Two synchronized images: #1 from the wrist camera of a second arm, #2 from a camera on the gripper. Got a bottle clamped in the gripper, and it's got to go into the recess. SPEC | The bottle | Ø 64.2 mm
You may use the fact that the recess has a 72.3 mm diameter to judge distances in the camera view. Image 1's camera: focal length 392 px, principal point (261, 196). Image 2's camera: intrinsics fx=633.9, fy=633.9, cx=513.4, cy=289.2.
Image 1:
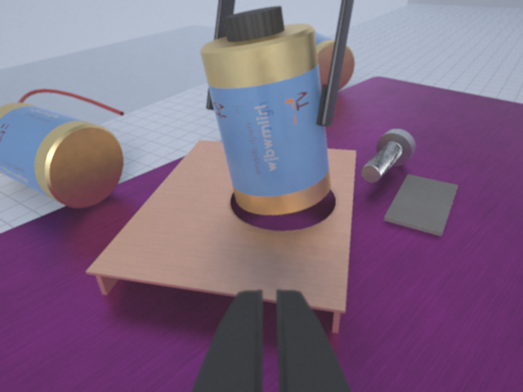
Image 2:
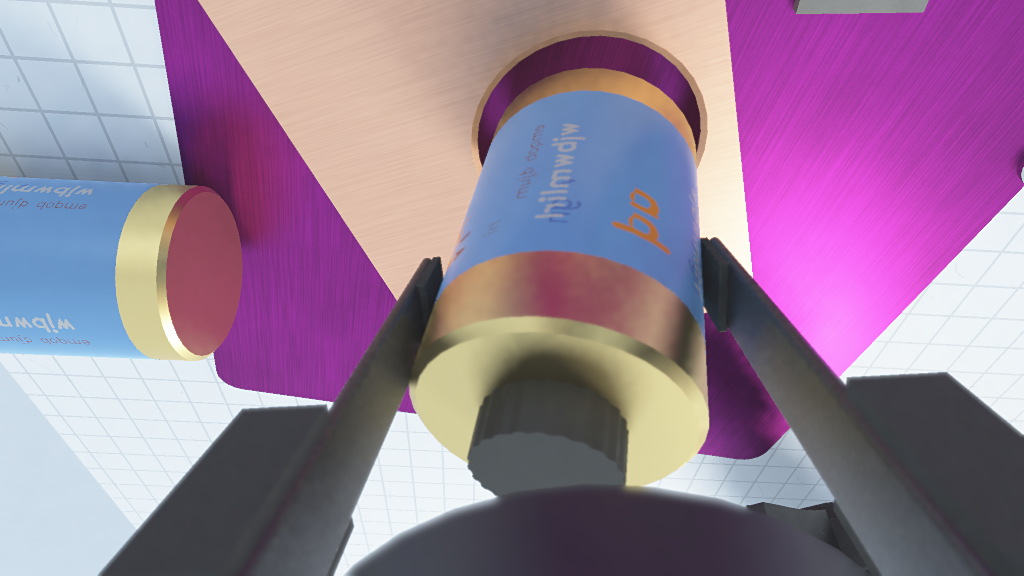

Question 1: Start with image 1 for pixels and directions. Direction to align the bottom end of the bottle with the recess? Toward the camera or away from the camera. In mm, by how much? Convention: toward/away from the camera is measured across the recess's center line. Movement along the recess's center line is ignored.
away, 1.5 mm
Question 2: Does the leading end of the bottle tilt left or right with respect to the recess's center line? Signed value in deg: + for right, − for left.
8
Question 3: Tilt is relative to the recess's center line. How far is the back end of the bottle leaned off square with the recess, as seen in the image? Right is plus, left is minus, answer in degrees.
-8°
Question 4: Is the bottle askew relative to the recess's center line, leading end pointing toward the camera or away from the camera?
toward
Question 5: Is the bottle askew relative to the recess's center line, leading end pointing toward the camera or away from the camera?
toward
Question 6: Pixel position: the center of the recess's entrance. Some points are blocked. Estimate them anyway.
(282, 197)
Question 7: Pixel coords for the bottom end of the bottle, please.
(283, 191)
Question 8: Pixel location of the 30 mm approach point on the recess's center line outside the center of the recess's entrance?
(282, 158)
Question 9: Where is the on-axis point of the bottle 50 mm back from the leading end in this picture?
(270, 120)
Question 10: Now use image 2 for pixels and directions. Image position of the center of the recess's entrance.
(587, 146)
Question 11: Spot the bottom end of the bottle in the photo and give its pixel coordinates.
(592, 160)
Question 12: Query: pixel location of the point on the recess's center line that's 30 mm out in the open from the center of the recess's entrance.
(594, 202)
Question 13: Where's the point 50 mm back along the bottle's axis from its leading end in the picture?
(576, 266)
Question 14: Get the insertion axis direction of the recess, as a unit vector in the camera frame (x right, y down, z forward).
[0.02, -0.70, 0.71]
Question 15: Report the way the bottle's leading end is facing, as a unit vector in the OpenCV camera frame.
[0.17, -0.71, 0.68]
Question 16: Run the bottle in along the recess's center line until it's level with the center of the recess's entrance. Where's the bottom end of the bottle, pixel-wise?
(590, 149)
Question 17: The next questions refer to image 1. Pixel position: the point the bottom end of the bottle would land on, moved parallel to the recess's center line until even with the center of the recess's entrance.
(283, 198)
